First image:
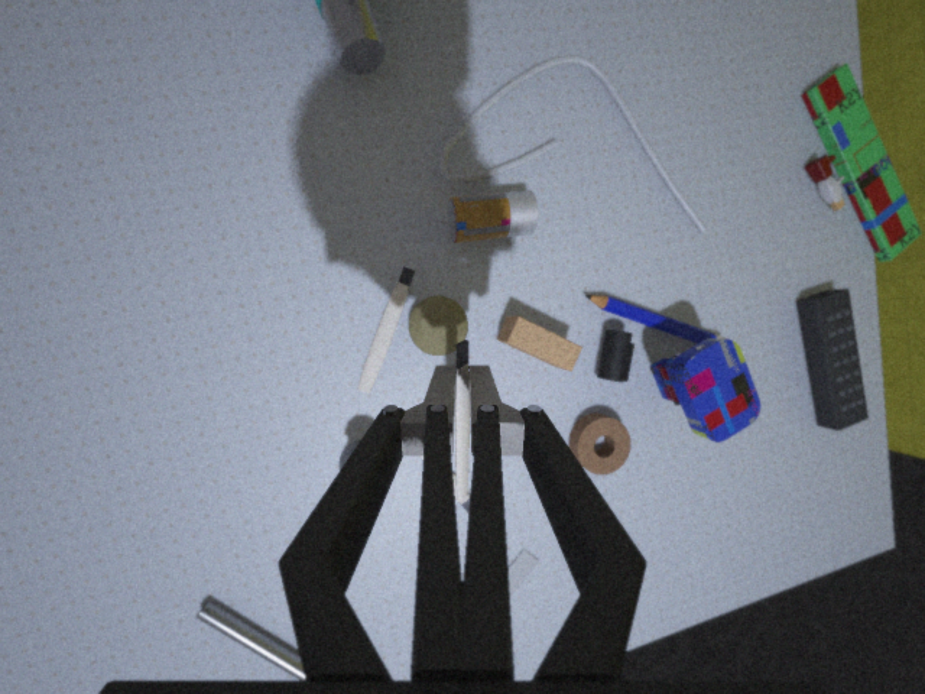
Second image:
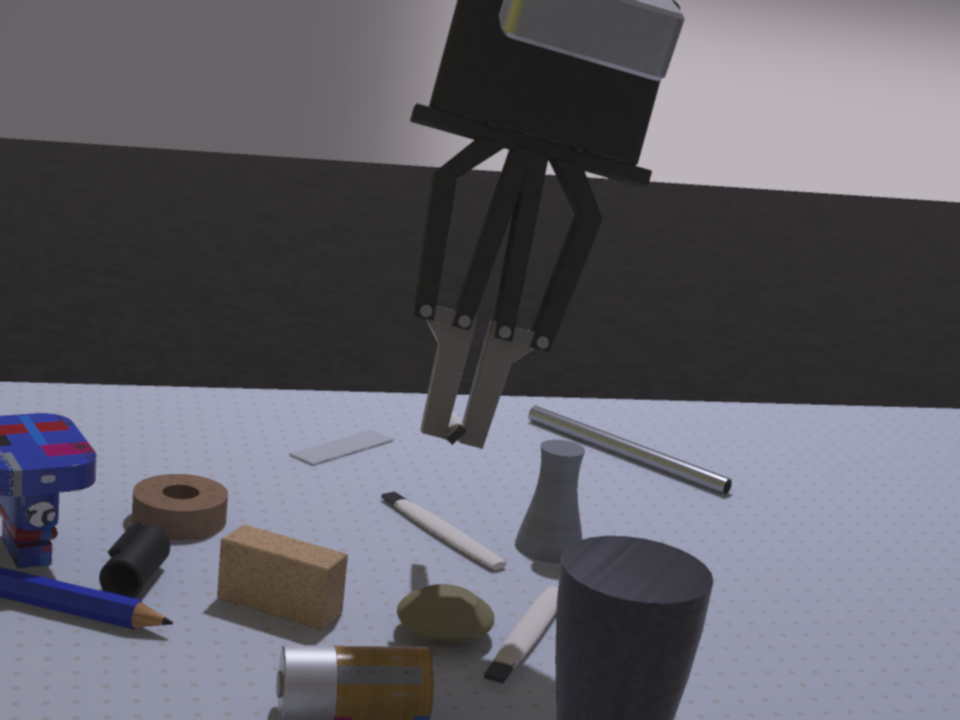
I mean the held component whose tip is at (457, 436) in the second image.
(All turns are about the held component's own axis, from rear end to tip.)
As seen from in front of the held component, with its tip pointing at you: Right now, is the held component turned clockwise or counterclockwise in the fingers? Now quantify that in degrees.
clockwise, 31.1°

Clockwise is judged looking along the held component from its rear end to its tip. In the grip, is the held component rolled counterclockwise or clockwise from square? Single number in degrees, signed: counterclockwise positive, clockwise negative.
+31.1

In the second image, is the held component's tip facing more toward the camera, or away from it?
toward

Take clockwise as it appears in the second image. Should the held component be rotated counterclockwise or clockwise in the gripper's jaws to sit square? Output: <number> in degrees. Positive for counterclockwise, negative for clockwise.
+31.1
